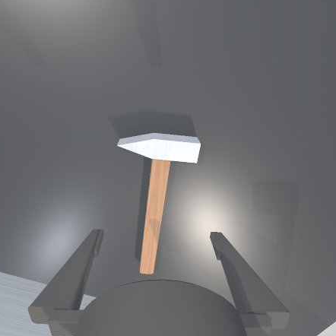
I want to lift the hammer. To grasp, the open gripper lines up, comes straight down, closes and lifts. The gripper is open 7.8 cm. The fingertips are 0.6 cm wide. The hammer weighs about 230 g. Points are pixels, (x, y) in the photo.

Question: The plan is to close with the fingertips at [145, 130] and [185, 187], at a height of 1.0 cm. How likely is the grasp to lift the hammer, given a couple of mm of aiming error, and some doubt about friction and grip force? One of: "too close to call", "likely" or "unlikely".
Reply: likely
